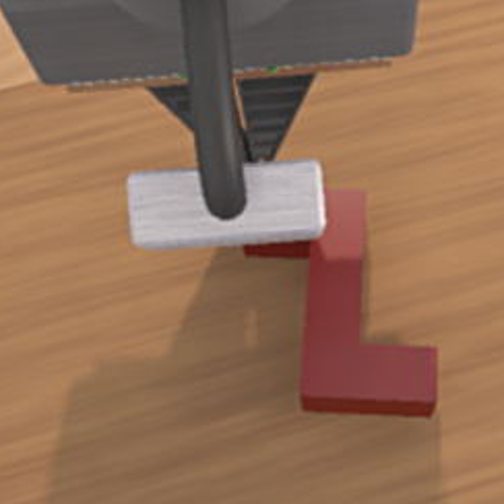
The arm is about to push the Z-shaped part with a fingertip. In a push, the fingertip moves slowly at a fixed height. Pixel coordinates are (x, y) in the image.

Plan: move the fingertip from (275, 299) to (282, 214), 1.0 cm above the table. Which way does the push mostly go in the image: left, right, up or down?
up

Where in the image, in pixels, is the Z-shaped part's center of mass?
(335, 299)

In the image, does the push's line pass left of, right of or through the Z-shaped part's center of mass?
Left of it

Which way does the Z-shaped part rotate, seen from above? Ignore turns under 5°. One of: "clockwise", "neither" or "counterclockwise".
clockwise
